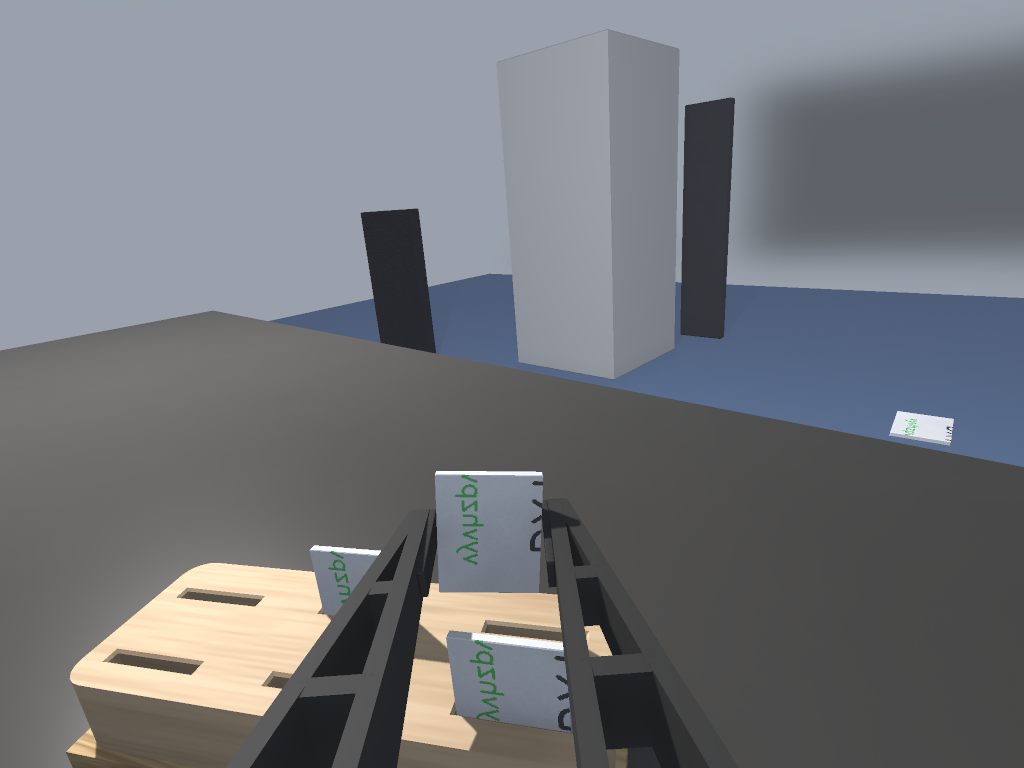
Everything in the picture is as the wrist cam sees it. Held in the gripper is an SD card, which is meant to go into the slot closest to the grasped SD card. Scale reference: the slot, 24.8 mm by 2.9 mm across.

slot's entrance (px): (534, 631)
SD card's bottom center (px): (489, 590)
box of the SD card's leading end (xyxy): [439, 586, 538, 593]
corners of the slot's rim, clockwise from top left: (487, 622), (586, 632), (585, 641), (484, 630)
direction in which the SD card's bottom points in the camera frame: [-0.01, 0.94, 0.34]
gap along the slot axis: 11 mm
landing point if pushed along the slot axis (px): (493, 626)
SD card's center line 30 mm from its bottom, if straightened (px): (477, 480)
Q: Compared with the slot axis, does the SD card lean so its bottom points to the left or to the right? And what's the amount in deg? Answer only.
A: left, 5.1°
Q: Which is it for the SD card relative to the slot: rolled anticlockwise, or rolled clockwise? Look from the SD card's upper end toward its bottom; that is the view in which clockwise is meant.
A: anticlockwise
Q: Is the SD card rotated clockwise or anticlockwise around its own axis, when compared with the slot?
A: anticlockwise
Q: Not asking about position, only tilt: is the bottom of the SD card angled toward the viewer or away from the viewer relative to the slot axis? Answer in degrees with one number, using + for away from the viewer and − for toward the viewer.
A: 1.5
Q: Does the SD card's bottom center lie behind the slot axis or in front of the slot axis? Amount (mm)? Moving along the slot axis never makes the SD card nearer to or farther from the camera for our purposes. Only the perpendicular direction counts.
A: behind, 3 mm
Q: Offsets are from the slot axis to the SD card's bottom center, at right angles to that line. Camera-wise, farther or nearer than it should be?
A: Farther
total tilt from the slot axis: 5.3°
